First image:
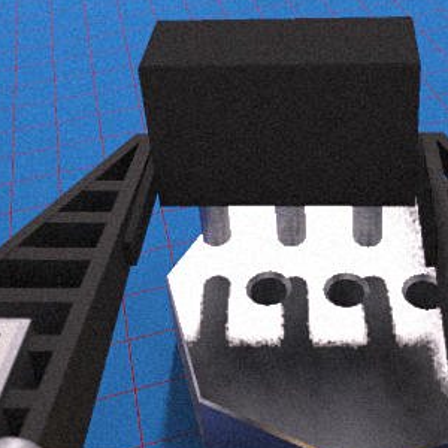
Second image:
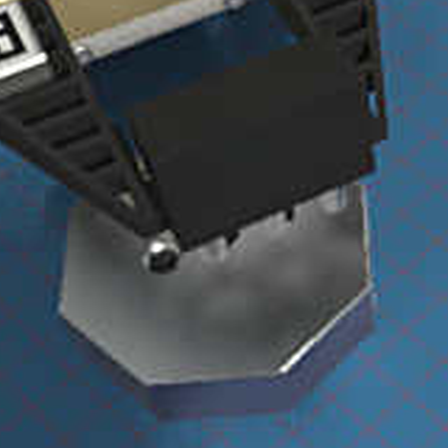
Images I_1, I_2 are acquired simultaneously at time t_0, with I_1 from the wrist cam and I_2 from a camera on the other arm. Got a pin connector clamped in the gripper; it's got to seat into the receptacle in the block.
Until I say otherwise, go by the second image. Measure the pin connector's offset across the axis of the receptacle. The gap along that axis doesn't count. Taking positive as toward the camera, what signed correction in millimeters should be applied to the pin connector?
-4.8 mm
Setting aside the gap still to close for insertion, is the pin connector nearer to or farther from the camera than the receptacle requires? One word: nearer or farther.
nearer
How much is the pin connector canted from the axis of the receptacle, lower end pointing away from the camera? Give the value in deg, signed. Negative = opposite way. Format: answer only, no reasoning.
0
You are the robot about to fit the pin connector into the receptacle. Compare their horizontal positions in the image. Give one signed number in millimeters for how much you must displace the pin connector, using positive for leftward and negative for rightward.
+9.7 mm
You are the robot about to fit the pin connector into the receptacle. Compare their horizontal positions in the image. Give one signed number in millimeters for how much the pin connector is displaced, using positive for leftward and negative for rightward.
-9.7 mm
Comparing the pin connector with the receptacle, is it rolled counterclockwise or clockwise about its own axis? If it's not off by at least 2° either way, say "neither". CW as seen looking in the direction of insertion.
neither
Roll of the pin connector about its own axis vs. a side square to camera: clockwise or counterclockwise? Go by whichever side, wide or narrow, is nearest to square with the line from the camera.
Counterclockwise
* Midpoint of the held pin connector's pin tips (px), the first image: [291, 236]
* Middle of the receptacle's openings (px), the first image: [346, 289]
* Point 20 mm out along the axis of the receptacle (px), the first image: [344, 188]
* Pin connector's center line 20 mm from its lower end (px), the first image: [285, 135]
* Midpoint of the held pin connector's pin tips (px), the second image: [274, 227]
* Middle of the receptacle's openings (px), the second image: [222, 234]
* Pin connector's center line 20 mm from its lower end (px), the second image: [259, 157]
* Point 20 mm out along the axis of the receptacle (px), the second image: [203, 166]
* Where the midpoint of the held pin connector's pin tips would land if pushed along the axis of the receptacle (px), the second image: [277, 242]
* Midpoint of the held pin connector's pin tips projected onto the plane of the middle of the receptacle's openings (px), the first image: [292, 257]
